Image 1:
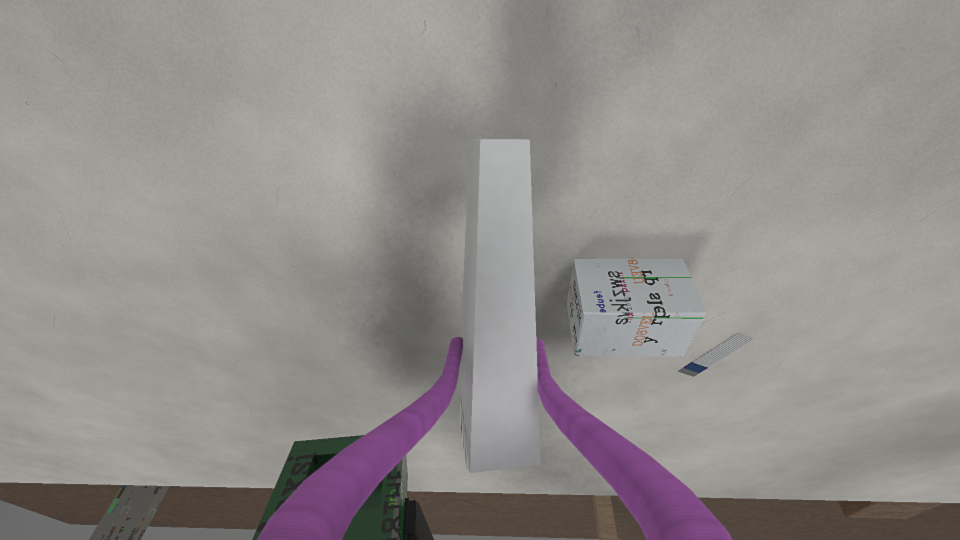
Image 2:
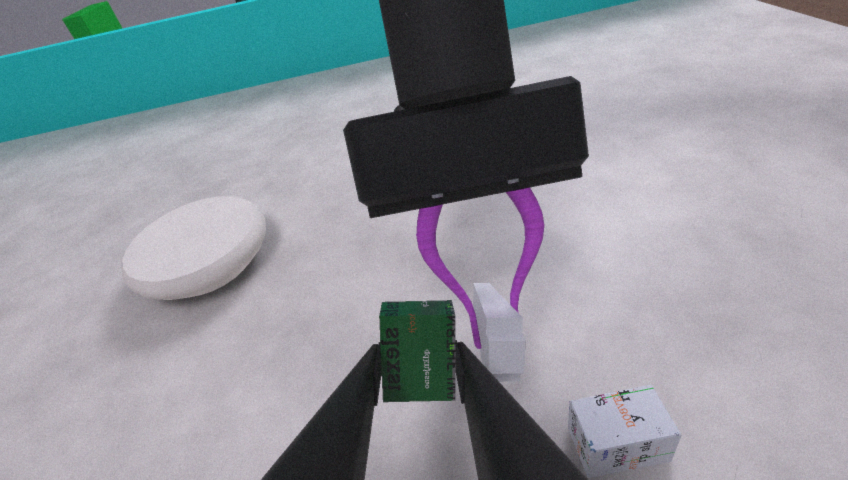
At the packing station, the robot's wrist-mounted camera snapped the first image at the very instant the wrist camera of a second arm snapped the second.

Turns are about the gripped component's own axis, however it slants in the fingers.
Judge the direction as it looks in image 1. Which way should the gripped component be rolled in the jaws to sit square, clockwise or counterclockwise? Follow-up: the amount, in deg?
10 deg clockwise

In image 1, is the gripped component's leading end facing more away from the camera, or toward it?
Away

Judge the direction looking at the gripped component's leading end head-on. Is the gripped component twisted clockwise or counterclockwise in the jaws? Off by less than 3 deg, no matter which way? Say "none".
Clockwise

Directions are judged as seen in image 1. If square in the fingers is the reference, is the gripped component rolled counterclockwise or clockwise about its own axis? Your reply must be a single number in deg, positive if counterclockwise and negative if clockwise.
10

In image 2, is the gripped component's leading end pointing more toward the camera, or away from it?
Toward

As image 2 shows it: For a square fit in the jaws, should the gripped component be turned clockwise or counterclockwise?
Counterclockwise
